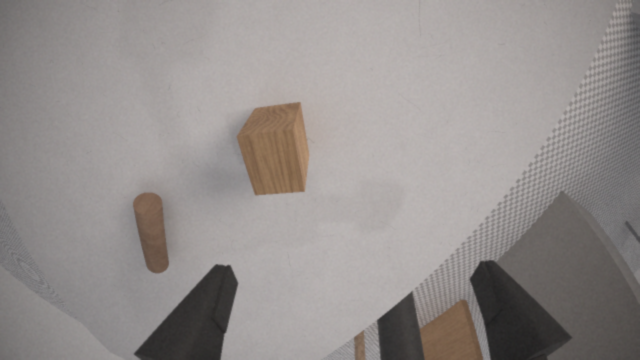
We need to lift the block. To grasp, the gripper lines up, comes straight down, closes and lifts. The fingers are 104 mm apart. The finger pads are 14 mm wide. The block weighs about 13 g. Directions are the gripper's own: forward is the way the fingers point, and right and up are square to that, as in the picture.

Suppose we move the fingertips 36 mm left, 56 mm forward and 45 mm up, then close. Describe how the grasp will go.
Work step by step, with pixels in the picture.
Open fingertips: (183, 122) and (390, 116)
Their height above the table: 6 mm
Way in: clear.
The fingers overlap it by 25 mm from their tips.
Width at the pads: 23 mm
Once gripped, the pads press on it head-on.
Weight: about 13 g
Center of mass: (277, 146), 12 mm horizontally from the middle of where it's gripped
The pads can hold that.
Answer: It's held firmly, and lifts cleanly.

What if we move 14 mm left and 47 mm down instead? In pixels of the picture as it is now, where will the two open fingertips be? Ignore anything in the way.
(233, 318) and (419, 320)
